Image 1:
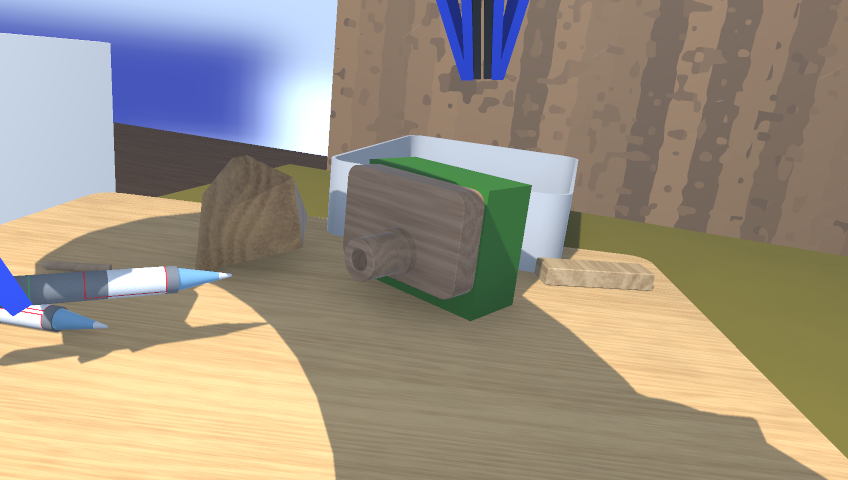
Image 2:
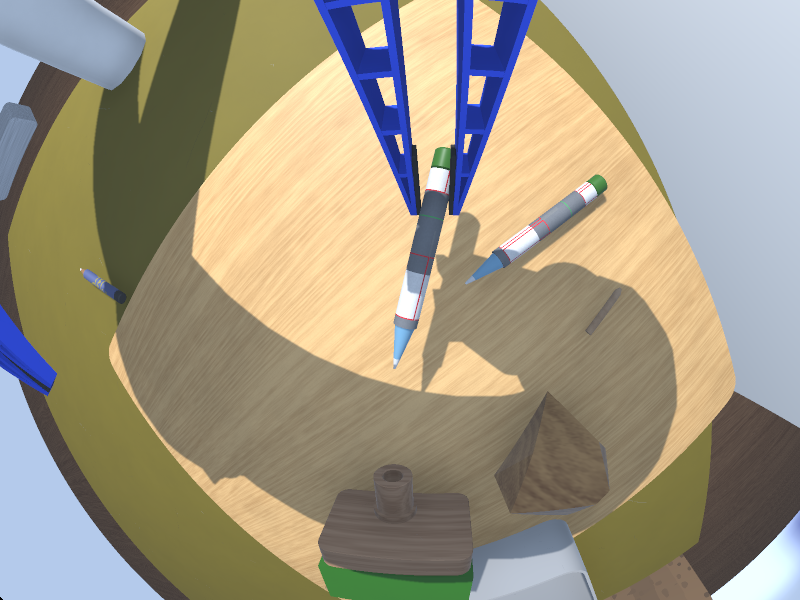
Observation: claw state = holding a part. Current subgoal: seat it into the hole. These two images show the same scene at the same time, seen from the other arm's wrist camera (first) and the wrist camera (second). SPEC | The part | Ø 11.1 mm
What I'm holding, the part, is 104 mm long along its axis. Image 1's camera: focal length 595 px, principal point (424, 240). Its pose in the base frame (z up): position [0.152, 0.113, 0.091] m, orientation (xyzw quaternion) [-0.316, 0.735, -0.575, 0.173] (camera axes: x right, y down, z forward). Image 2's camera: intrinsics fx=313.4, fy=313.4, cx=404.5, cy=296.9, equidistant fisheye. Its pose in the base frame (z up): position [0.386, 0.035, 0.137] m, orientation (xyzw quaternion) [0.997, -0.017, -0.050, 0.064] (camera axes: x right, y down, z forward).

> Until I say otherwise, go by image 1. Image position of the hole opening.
(358, 260)
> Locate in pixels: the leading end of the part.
(231, 275)
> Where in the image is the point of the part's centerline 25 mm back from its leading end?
(168, 279)
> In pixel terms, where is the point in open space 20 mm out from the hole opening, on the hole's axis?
(327, 266)
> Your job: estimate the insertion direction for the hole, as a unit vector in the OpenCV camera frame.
[0.66, -0.14, 0.74]
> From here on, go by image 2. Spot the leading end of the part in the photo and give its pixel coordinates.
(394, 368)
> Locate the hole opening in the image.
(392, 475)
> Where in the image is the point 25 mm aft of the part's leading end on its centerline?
(406, 319)
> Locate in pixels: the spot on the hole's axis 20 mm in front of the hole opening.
(390, 447)
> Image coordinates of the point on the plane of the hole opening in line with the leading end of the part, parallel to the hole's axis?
(400, 479)
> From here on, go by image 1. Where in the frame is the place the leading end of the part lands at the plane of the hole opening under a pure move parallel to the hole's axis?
(352, 250)
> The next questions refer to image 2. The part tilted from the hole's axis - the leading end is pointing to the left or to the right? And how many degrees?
16 deg left
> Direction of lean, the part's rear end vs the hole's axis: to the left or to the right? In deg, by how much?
16 deg right
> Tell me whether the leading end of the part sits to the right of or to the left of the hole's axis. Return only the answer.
right
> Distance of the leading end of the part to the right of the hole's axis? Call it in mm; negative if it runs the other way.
4
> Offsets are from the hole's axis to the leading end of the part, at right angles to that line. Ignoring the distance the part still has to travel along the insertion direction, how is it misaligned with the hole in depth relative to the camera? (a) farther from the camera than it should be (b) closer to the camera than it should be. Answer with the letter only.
b
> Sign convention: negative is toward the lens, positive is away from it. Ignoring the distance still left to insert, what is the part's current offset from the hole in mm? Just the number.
-4
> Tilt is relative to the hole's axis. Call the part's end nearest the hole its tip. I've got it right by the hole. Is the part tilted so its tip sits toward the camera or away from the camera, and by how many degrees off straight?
Tip away from the camera, 4°
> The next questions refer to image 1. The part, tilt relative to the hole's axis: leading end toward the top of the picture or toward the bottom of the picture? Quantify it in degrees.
7 deg down
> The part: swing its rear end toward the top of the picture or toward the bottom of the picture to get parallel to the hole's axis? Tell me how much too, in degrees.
7 deg down
